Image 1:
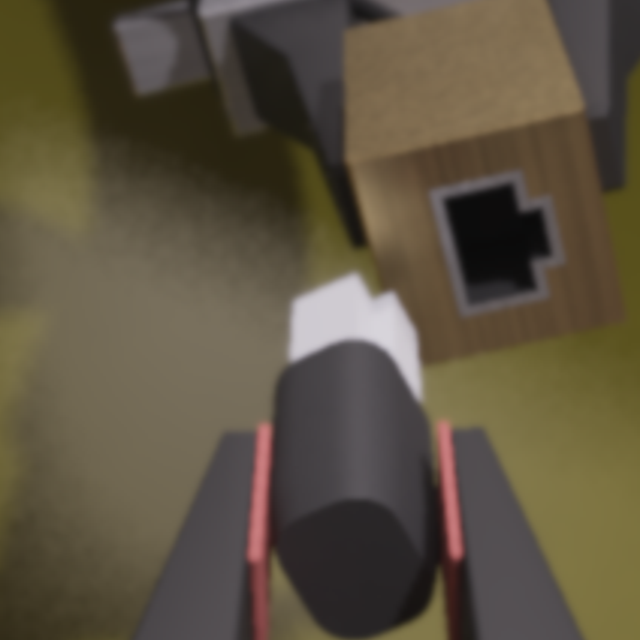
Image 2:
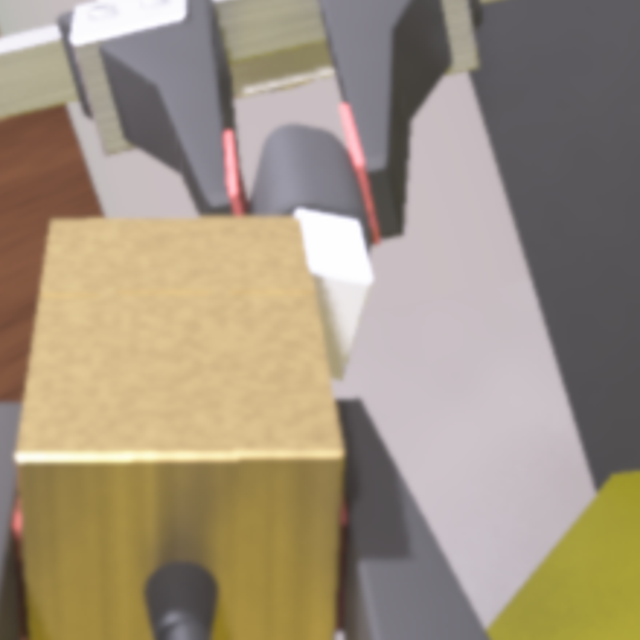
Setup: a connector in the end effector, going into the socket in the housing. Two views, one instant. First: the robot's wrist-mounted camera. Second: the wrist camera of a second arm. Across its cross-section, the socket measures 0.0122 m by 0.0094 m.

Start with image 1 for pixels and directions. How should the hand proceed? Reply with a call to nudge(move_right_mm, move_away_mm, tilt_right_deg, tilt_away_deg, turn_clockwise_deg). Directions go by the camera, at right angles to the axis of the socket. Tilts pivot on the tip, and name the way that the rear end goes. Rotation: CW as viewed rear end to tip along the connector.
nudge(14.2, -5.3, 0, 0, 13)
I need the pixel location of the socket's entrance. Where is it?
(490, 244)
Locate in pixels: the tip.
(352, 334)
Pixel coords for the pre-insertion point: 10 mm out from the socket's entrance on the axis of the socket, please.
(498, 288)
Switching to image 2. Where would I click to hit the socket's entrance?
(178, 329)
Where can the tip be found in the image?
(325, 326)
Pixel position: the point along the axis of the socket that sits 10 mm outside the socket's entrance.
(177, 284)
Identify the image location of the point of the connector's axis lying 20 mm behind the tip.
(310, 243)
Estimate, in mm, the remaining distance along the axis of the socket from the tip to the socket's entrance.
6 mm
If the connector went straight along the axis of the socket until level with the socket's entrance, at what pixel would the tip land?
(330, 356)
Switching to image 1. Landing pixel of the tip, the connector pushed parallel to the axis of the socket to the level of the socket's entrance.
(352, 306)
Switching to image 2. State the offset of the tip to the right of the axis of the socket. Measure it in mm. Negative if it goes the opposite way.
14
